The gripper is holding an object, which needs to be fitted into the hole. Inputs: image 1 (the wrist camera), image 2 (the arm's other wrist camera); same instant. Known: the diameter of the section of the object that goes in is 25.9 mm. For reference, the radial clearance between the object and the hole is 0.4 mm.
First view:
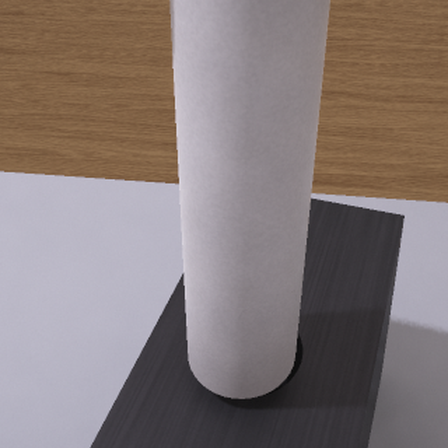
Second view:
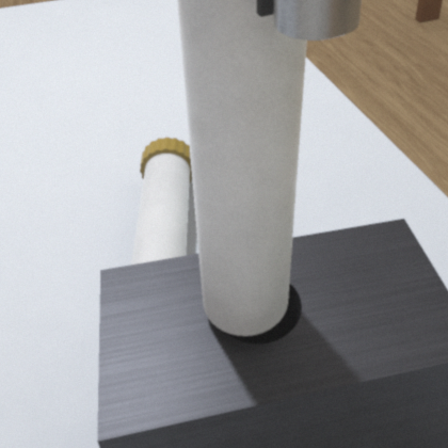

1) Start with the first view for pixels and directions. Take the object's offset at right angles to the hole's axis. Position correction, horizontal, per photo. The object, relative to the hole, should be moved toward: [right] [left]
Right
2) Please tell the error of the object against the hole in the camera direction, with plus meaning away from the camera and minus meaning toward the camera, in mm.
-3.4 mm
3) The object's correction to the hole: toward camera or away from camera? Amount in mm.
Away from camera, 3.4 mm.
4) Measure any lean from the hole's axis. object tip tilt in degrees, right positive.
-3
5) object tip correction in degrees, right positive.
3
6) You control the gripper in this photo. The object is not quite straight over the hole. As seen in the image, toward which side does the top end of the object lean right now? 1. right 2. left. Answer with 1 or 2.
1
